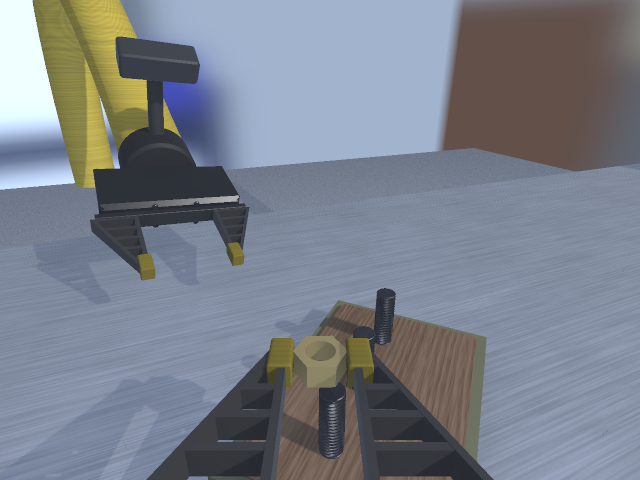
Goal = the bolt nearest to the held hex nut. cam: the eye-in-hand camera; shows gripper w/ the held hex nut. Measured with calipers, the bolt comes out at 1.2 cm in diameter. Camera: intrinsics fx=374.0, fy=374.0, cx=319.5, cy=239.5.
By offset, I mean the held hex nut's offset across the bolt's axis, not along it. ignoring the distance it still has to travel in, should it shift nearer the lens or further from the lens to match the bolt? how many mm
further from the lens, 0.9 mm

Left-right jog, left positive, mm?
-5.4 mm

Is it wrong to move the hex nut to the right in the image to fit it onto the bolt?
No
